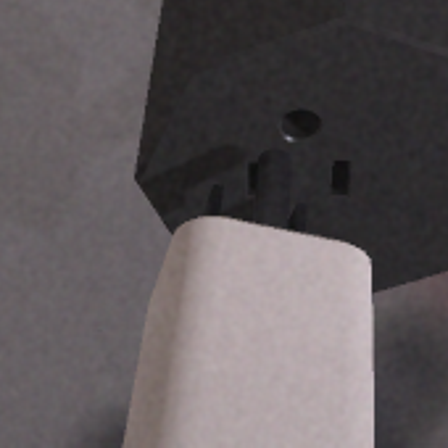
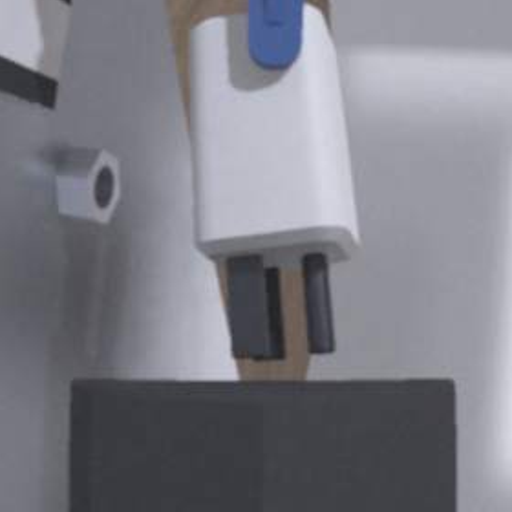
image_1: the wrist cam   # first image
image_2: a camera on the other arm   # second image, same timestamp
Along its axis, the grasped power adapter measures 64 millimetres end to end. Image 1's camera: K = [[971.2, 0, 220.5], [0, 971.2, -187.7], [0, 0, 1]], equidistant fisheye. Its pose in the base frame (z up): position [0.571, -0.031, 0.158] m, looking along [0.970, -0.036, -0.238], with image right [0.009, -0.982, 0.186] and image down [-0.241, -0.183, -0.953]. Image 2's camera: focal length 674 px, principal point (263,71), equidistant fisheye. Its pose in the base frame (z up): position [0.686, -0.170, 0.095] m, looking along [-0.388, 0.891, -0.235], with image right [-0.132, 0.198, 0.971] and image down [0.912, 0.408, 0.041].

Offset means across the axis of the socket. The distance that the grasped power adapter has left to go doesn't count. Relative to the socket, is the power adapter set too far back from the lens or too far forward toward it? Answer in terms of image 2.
Too far back from the lens, 5.1 mm.
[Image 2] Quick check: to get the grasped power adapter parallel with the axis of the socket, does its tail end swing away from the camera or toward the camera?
Toward
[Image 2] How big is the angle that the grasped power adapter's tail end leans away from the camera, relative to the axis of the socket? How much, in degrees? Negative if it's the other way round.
3
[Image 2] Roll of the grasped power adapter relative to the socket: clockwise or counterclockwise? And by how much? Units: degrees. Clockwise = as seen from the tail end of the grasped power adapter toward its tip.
Clockwise, 15°
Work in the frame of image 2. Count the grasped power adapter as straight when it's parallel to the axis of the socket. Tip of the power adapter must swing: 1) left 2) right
1
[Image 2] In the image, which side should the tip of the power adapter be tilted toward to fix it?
Left
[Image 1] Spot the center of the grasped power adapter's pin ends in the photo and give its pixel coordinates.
(264,184)
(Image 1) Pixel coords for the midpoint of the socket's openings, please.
(299,155)
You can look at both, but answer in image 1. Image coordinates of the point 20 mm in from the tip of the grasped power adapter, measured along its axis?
(255,292)
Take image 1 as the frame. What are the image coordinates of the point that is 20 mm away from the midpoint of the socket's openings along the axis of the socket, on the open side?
(303,253)
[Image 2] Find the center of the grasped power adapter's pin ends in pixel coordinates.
(289,357)
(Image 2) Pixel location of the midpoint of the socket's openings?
(299,384)
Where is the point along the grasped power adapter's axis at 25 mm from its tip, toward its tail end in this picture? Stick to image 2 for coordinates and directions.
(278,221)
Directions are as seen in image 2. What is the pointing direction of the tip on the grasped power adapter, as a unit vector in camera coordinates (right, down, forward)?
[0.07, 0.88, -0.47]
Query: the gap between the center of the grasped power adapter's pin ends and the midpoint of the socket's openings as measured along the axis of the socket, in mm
4.7 mm
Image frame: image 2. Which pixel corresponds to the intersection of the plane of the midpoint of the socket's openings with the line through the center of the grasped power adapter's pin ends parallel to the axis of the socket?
(289,383)
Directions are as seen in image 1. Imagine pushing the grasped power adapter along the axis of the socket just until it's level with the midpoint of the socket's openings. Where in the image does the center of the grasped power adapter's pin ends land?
(264,163)
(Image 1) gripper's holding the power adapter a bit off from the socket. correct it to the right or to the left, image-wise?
to the right
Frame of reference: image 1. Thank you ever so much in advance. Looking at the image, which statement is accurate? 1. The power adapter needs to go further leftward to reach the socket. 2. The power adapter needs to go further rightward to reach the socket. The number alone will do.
2
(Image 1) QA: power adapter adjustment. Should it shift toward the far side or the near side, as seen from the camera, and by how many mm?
Near side, 1.3 mm
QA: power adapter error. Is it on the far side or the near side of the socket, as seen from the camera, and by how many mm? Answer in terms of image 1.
Far side, 1.3 mm
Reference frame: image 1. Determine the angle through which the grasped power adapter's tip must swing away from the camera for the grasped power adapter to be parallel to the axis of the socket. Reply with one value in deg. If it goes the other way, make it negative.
4
